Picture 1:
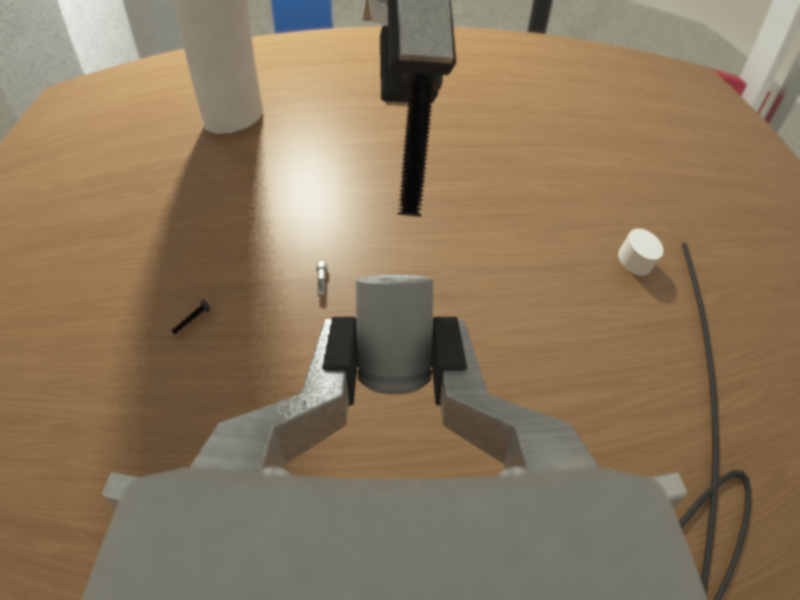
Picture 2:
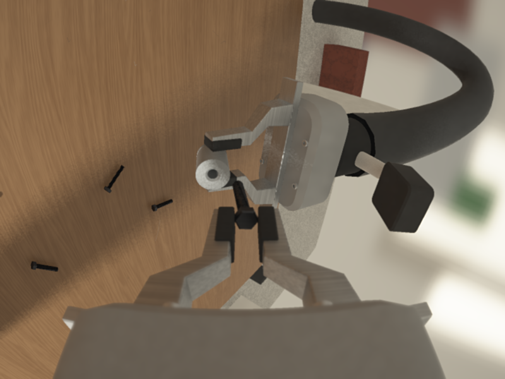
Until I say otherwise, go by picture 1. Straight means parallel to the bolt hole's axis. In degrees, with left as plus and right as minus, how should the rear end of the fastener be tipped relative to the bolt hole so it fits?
+5°
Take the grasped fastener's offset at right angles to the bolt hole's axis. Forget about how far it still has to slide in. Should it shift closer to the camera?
No
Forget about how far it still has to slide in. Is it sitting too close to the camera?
Yes
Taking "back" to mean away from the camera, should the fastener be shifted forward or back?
back
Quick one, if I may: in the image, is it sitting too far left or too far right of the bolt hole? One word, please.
right
